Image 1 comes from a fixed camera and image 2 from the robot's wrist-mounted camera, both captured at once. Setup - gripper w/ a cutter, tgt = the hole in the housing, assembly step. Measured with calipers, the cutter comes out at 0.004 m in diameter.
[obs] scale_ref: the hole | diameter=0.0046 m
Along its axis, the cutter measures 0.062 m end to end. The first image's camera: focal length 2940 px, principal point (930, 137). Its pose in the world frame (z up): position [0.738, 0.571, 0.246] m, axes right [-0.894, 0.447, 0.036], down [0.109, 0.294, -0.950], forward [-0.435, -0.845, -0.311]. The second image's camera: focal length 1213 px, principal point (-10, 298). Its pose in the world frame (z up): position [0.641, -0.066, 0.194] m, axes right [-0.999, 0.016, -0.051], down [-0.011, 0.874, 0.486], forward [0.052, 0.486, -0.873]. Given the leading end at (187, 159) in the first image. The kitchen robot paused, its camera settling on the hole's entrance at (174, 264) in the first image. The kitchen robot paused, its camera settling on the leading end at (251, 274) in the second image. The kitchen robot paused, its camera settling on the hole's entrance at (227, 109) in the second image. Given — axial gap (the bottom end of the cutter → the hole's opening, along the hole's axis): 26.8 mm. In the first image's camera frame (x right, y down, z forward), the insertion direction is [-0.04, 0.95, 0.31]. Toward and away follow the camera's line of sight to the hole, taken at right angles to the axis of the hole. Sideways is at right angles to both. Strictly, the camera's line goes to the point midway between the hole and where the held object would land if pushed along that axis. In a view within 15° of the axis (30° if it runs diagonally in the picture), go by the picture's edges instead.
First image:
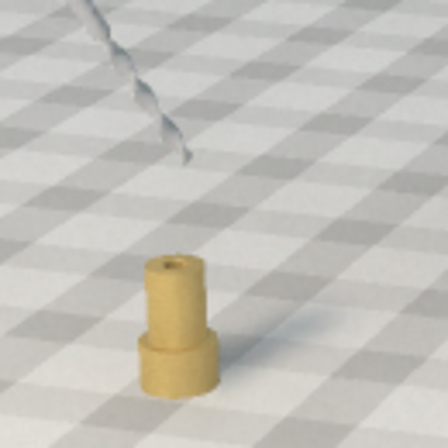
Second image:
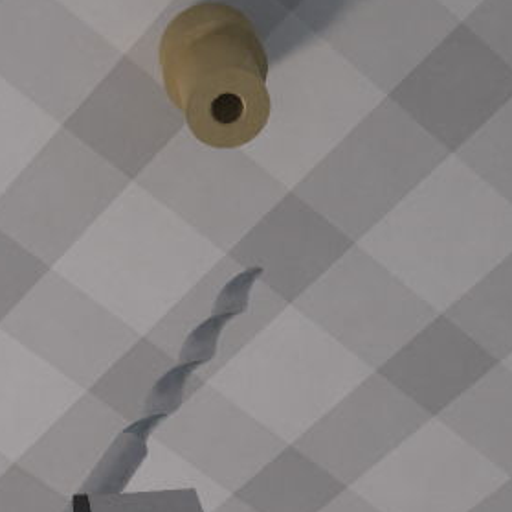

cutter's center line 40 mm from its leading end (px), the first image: (87, 12)
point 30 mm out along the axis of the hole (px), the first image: (168, 126)
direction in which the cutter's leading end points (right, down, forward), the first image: [0.32, 0.71, 0.63]
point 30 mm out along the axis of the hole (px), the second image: (257, 195)
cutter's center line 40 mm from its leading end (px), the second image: (108, 478)
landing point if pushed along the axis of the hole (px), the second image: (226, 189)
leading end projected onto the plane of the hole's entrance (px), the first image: (192, 284)

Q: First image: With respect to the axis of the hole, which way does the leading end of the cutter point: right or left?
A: right

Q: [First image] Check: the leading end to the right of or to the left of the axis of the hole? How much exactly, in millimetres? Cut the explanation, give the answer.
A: right, 3.4 mm

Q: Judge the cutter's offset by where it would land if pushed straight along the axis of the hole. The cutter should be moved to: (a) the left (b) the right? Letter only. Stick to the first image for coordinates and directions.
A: a

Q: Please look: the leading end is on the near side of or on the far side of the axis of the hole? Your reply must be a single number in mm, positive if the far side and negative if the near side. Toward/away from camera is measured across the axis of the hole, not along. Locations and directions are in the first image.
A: -12.1

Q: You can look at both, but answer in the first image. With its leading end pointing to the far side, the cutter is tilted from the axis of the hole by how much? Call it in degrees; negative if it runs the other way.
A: 18

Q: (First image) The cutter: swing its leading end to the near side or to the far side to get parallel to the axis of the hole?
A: near side
